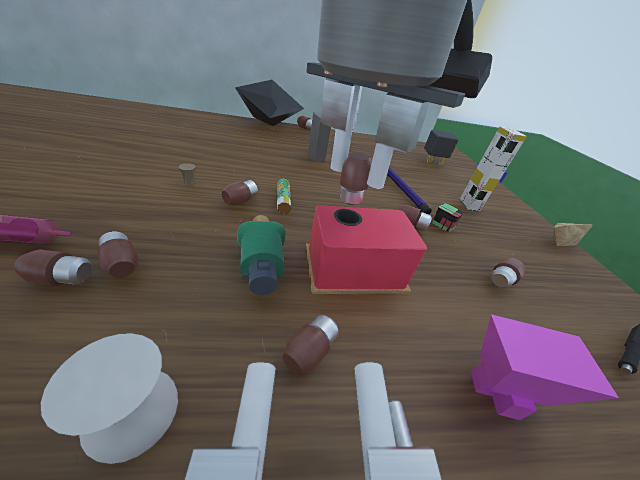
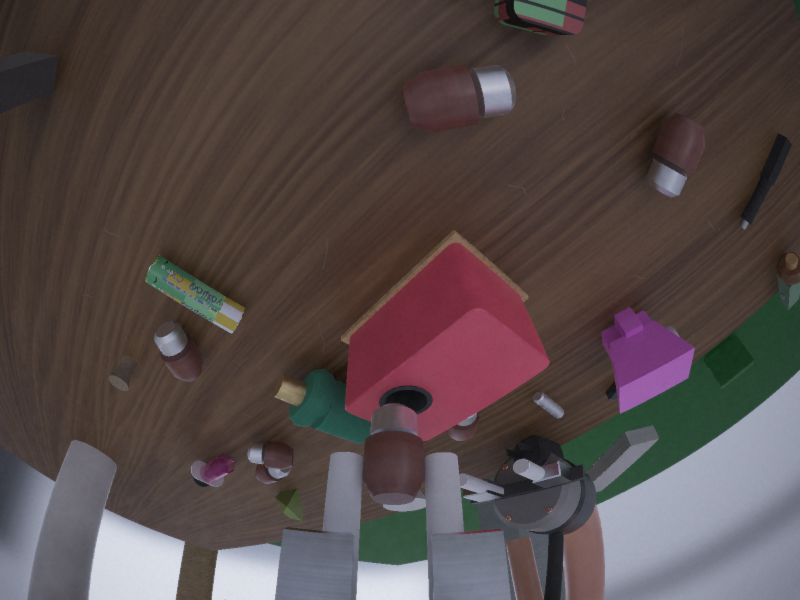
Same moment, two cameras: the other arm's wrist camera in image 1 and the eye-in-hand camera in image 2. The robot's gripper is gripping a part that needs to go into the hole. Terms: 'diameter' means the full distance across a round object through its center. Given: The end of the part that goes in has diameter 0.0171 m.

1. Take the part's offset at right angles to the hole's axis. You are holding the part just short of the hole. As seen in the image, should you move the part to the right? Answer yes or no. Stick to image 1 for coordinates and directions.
Yes

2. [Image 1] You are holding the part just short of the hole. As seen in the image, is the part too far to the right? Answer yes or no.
No

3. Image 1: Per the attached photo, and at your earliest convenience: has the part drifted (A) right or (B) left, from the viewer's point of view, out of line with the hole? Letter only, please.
B

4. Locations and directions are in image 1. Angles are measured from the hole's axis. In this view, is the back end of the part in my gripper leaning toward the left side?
Yes

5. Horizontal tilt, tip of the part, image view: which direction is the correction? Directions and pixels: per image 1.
Left

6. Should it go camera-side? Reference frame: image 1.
Yes.

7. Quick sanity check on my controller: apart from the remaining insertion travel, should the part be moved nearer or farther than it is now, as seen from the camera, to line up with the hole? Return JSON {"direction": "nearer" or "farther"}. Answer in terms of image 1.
{"direction": "nearer"}
